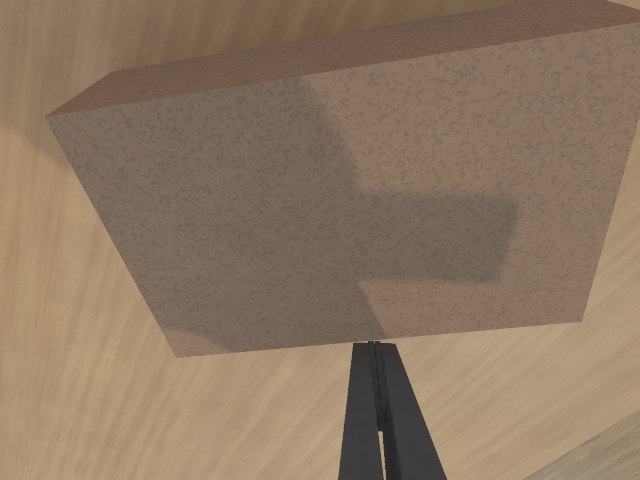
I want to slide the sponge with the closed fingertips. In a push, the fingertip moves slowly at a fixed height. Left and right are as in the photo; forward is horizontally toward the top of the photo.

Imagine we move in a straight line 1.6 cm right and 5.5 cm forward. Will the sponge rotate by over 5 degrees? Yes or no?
Yes

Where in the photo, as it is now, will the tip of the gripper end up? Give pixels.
[451, 208]

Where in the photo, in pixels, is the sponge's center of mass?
[351, 199]

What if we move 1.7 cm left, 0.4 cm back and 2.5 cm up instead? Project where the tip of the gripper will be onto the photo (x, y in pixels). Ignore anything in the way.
[319, 432]

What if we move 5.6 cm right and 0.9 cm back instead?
[538, 373]

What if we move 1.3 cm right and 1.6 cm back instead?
[407, 384]
